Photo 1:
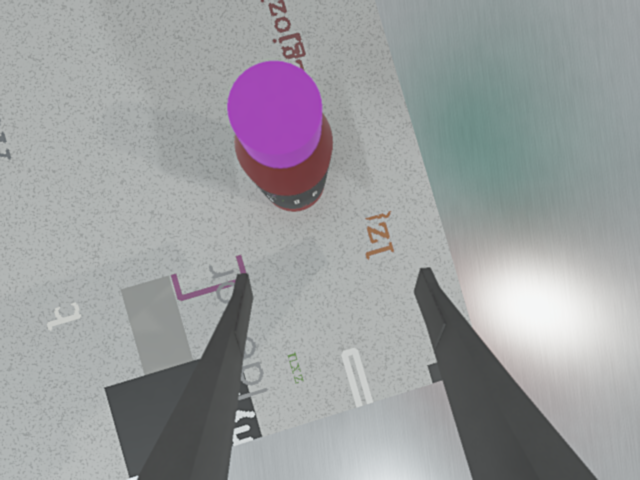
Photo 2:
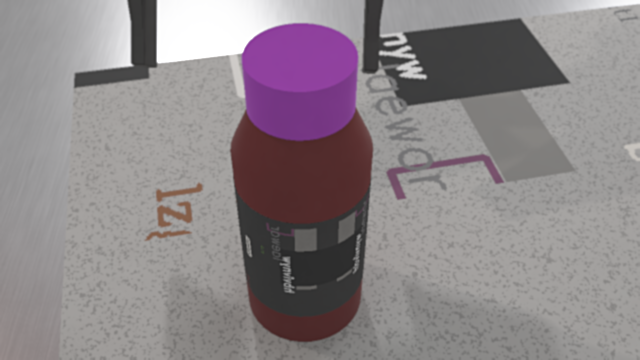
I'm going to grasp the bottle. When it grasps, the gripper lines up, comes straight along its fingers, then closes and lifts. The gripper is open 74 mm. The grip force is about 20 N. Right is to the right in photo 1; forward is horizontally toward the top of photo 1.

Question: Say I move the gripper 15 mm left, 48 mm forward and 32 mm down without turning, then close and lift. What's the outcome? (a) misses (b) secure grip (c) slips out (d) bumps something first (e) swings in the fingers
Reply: b
